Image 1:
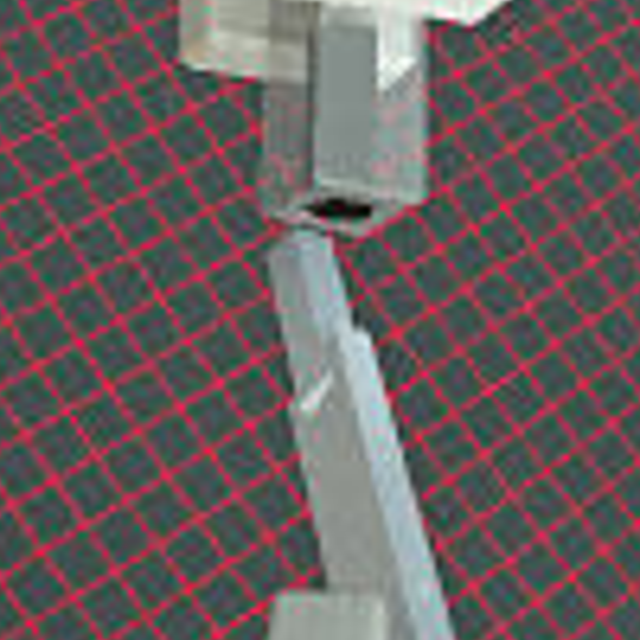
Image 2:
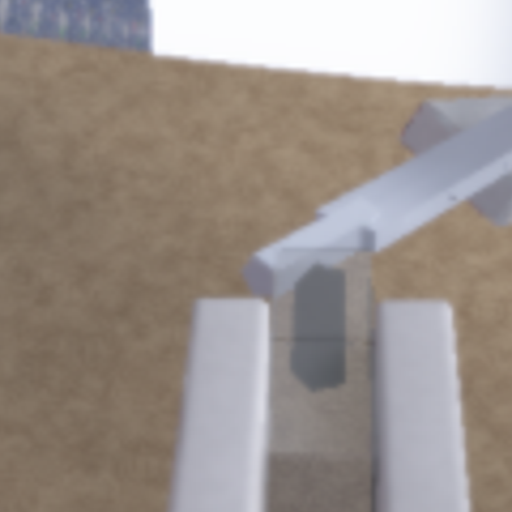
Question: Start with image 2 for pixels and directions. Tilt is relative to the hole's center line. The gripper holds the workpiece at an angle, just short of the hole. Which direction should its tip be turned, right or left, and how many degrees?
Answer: Right, 36 degrees

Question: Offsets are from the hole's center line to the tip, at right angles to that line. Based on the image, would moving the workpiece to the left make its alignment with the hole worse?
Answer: Yes

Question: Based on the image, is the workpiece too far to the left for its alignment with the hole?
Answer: Yes

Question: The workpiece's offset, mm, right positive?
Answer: -4.6 mm

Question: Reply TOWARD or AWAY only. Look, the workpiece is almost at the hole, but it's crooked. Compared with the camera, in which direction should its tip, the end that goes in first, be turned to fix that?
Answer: AWAY
